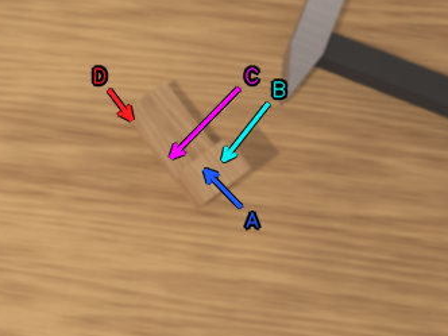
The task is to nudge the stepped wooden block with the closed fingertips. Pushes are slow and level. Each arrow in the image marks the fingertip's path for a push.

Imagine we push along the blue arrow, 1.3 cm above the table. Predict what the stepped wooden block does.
It slides along with almost no turn.
